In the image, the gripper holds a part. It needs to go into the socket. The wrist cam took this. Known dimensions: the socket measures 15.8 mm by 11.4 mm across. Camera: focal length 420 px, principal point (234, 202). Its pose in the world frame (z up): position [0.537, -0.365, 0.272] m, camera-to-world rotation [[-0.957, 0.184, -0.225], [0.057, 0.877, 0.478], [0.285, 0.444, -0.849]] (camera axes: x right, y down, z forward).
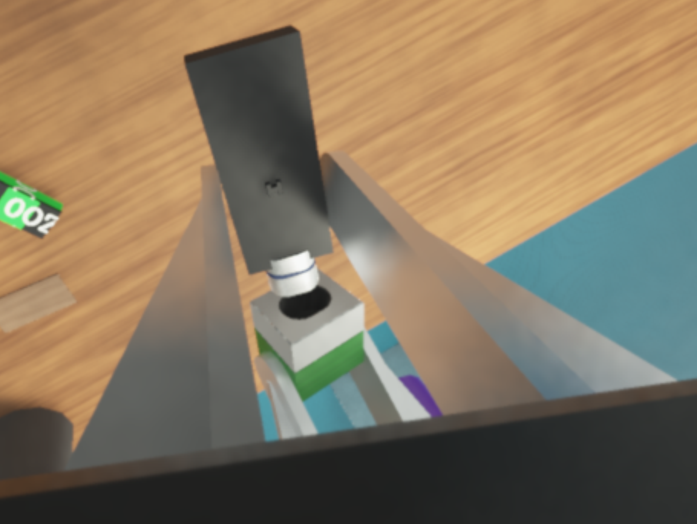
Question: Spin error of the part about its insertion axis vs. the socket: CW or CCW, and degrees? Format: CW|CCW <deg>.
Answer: CW 24
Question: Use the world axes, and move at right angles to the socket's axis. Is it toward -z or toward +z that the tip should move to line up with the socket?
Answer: -z
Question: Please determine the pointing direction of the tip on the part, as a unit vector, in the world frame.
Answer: [-0.20, 0.98, -0.02]
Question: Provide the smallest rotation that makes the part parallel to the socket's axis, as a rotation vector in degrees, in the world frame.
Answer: [2, 0, -6]
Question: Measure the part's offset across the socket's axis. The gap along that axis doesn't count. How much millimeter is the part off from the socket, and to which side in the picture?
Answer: 2.6 mm to the left
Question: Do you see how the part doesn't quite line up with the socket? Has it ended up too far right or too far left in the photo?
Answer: It's ended up too far left.
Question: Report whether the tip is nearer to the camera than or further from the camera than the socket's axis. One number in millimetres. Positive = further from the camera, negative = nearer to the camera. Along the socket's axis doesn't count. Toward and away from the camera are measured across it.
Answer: -5.2
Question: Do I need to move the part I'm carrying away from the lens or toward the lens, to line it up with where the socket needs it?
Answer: I need to move it away from the lens.
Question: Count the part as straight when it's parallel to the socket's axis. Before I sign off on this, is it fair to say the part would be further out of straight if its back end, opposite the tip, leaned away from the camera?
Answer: No
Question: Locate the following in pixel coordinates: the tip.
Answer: (294, 282)
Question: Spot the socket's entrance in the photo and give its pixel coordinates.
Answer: (304, 301)
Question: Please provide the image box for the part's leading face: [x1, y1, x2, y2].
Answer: [271, 269, 317, 296]
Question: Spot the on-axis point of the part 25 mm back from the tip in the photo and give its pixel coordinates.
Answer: (278, 212)
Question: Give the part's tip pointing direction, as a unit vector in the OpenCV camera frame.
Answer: [0.24, 0.81, 0.53]
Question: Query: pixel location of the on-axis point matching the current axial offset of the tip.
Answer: (302, 270)
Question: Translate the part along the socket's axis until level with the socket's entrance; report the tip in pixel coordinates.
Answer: (297, 314)
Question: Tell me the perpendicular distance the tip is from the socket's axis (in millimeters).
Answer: 5.8
